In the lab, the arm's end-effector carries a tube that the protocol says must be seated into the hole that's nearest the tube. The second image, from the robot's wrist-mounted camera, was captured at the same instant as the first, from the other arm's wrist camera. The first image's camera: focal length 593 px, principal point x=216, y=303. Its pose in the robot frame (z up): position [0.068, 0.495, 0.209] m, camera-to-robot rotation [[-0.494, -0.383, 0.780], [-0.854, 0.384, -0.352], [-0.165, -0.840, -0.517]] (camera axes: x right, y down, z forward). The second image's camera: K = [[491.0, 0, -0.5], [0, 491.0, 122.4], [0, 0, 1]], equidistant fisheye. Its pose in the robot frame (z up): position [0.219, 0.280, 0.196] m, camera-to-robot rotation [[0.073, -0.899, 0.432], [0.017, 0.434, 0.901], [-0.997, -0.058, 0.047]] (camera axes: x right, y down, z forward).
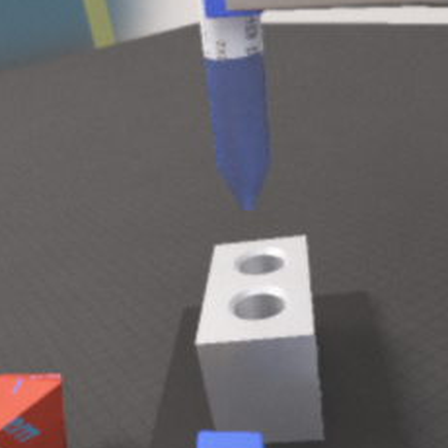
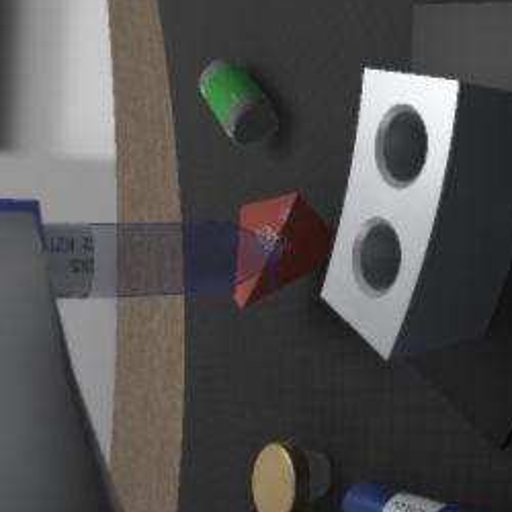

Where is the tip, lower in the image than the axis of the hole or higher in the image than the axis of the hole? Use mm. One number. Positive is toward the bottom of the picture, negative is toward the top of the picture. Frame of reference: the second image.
-3
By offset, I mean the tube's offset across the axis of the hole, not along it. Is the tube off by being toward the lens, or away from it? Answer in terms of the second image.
Toward the lens, 2 mm.
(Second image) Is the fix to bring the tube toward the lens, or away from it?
Away from the lens, 2 mm.
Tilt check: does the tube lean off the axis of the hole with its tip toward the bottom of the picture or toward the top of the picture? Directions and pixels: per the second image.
Up
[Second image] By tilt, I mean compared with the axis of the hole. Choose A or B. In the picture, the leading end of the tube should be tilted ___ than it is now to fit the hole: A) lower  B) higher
A
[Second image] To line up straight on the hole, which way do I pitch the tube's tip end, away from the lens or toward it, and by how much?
Toward the lens, 2°
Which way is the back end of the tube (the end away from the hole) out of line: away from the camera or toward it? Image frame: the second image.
Toward it
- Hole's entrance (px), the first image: x=258, y=302
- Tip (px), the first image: x=247, y=208
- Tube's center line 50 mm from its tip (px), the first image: x=234, y=61
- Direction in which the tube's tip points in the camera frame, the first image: [0.11, 0.83, 0.54]
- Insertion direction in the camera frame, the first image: [0.17, 0.84, 0.52]
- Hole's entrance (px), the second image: x=375, y=257
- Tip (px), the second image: x=278, y=251
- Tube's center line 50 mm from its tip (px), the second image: x=97, y=260
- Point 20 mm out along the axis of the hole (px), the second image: x=325, y=261
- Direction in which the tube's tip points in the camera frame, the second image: [1.00, 0.03, 0.00]
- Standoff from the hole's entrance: 38 mm
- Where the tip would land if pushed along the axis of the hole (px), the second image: x=379, y=246
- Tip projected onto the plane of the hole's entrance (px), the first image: x=261, y=297
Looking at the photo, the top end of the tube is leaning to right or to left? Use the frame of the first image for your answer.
right
